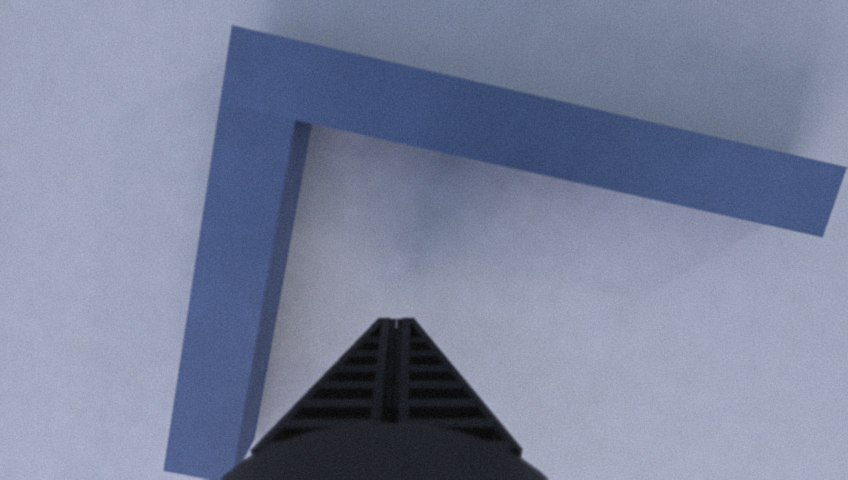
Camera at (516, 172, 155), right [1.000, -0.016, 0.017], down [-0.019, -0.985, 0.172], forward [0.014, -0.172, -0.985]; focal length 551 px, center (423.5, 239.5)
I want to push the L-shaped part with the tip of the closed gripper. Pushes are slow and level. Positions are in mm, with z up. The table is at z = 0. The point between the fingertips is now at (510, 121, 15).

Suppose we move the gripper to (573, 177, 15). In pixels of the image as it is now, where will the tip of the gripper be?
(645, 120)

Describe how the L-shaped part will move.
It slides, and turns counterclockwise by about 15° (seen from above).
